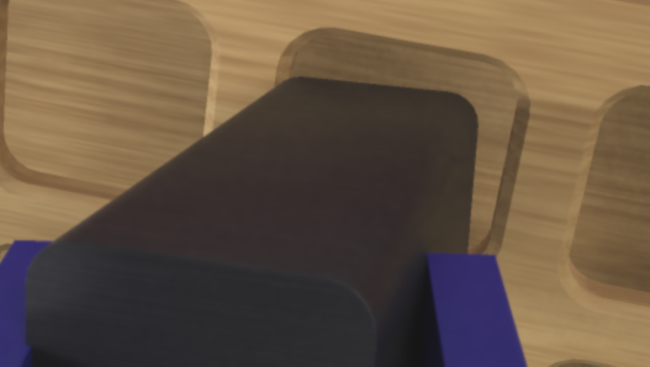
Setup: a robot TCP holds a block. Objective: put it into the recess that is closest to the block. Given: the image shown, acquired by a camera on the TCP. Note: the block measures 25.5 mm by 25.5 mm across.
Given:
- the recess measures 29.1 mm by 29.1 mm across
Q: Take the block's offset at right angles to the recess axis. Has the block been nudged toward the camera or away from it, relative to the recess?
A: Away from it
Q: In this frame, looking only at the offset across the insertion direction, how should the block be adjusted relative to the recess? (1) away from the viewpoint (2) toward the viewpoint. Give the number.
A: 2
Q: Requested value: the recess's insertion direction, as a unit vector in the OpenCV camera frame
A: [0.15, -0.33, 0.93]
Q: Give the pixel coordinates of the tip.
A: (368, 185)
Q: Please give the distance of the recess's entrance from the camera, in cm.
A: 14.6 cm
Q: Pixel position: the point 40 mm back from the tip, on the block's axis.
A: (277, 311)
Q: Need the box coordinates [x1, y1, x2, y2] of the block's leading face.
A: [263, 73, 481, 298]
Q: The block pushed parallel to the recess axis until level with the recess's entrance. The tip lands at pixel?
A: (375, 162)
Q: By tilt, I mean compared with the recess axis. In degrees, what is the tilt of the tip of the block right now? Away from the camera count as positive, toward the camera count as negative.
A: +7°
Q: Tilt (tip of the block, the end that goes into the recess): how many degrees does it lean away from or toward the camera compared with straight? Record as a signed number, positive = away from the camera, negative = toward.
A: 7°
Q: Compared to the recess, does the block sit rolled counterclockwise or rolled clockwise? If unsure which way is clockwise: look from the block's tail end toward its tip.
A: Counterclockwise
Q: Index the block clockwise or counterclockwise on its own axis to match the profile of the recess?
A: Clockwise
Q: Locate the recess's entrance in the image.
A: (390, 158)
